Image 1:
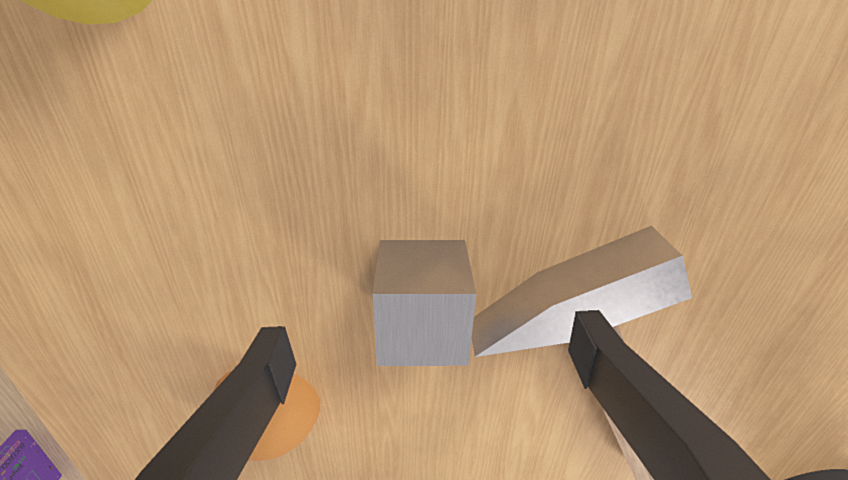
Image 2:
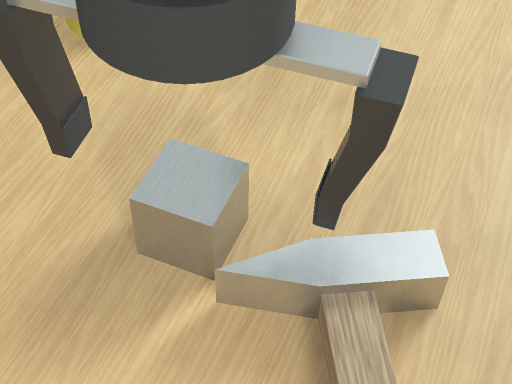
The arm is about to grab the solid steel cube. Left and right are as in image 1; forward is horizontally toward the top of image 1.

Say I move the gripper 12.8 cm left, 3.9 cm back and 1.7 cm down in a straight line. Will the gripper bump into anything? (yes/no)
yes
